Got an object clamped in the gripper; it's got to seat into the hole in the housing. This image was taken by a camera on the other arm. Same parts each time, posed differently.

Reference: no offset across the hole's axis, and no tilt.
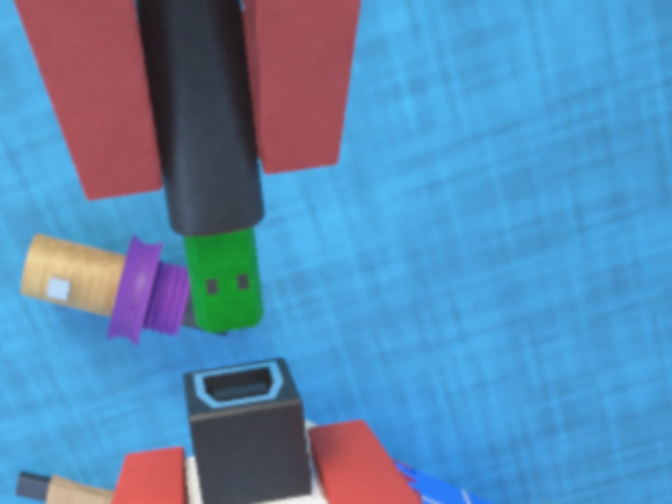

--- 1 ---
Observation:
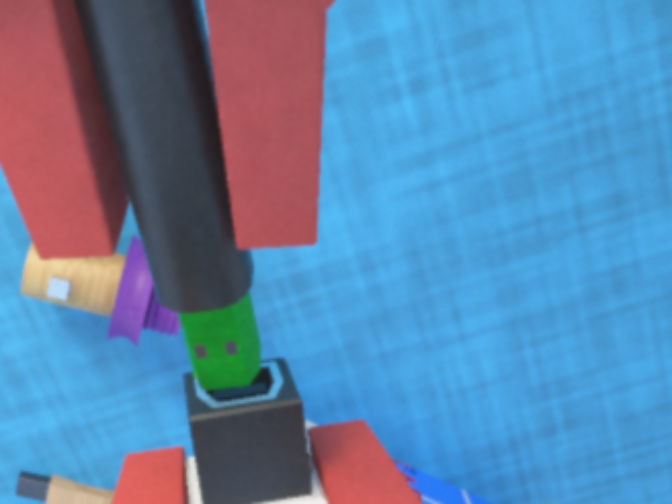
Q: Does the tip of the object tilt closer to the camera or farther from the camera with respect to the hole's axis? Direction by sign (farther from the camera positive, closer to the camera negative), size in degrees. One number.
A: +11.1
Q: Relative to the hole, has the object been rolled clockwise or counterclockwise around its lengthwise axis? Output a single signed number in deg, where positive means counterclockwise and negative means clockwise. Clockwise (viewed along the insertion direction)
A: -11.6
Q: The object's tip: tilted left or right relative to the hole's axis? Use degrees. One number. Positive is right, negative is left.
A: +4.4
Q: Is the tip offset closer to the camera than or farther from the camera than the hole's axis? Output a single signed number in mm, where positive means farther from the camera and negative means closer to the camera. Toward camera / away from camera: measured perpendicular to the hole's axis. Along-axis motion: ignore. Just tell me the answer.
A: -1

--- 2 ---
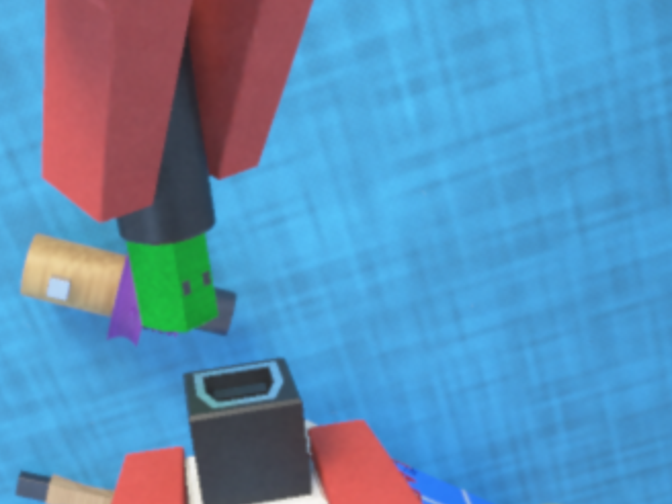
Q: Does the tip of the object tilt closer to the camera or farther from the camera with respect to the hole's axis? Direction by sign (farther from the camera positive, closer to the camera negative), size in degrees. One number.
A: -0.5
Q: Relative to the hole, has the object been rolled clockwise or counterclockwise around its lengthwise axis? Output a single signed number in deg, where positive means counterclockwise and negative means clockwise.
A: +40.9
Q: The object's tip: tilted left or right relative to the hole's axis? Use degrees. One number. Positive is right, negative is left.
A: +0.8
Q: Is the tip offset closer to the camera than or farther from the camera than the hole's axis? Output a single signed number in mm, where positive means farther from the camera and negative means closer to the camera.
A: +10

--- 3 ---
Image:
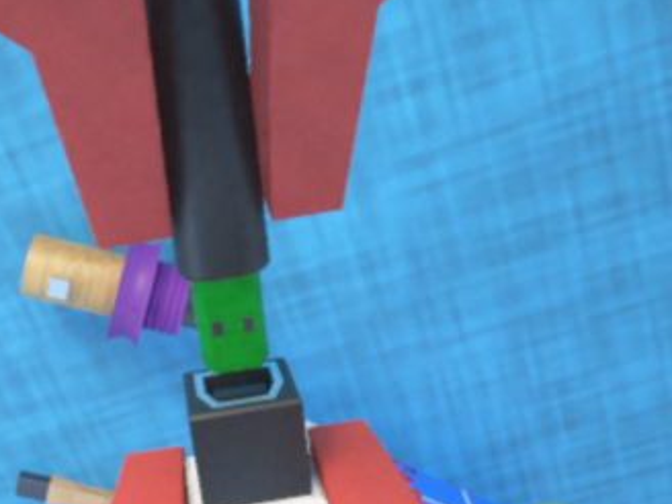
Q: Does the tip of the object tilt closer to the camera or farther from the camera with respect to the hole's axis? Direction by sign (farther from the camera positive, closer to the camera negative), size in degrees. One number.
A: 0.0
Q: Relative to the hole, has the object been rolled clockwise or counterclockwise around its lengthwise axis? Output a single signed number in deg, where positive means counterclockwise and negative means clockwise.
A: 0.0
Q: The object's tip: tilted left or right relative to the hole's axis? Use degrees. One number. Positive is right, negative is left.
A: 0.0
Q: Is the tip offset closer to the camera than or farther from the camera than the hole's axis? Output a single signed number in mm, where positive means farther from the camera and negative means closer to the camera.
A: 0

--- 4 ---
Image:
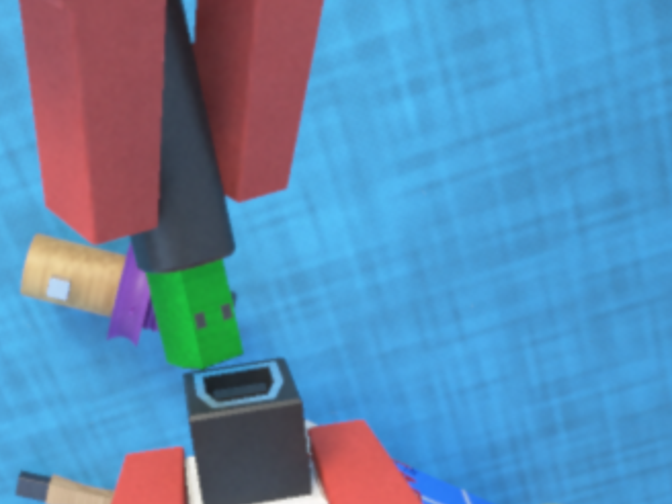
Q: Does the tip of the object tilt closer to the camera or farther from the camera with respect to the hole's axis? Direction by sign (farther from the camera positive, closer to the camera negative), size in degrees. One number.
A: -8.9
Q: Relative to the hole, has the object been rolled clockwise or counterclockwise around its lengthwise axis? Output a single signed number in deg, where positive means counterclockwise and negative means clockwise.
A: +25.3
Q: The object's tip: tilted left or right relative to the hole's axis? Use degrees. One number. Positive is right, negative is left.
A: +4.5
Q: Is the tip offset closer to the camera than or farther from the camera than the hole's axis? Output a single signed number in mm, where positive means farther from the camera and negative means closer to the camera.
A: +1

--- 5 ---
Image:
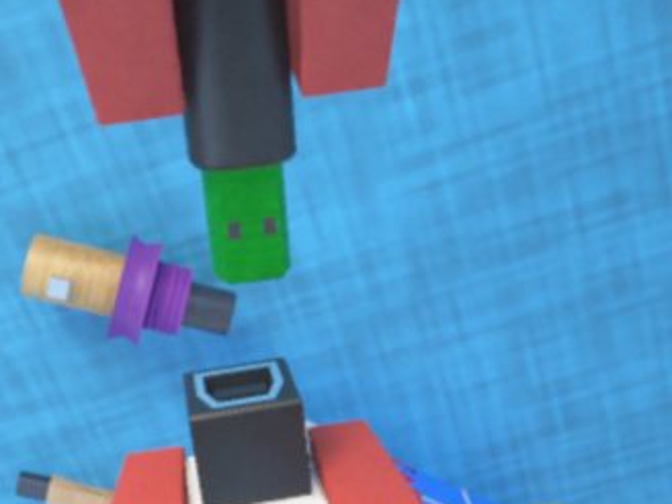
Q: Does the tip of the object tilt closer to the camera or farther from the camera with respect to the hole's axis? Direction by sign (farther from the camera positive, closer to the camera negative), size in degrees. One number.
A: -0.2
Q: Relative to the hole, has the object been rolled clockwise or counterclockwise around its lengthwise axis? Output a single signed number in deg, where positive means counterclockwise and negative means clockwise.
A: 0.0
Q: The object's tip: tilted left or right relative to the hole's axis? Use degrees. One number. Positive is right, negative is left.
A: -1.5
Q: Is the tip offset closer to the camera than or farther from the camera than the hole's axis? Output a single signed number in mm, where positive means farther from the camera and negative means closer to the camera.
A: -8

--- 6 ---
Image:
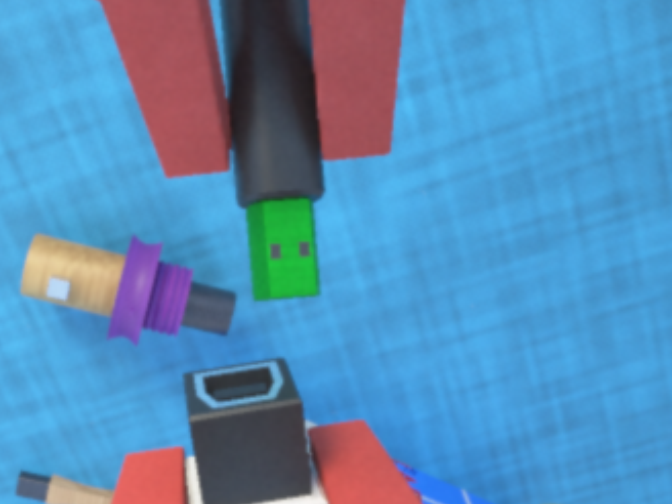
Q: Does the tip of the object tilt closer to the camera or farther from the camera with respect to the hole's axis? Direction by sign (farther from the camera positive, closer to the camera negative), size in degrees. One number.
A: -21.9
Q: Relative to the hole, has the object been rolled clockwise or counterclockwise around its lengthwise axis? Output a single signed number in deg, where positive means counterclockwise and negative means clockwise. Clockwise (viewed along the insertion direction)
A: +2.4
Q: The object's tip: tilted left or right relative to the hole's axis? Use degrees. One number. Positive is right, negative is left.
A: -2.1
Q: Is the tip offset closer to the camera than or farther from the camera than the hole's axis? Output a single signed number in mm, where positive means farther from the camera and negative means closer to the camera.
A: +6

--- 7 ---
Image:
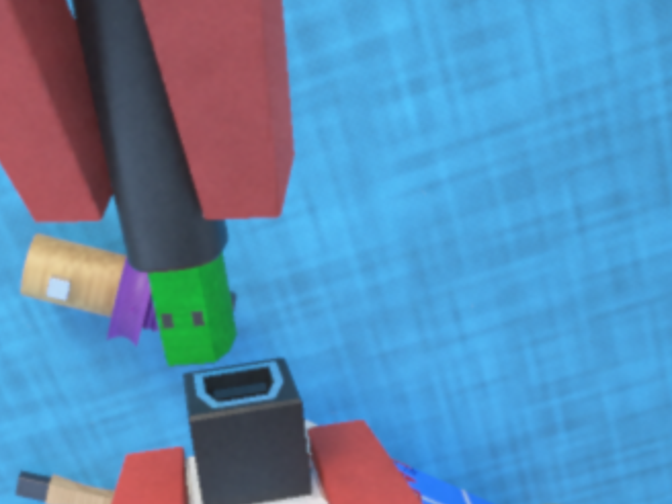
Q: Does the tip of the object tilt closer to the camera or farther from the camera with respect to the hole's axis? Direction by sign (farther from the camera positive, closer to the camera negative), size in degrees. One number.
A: 0.0
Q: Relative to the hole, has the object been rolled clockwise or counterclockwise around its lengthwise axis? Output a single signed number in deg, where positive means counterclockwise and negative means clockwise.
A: -16.8
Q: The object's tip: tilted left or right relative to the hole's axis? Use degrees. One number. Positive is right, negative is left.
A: +2.0
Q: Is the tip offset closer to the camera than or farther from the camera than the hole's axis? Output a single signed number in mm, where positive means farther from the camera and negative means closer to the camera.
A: -2
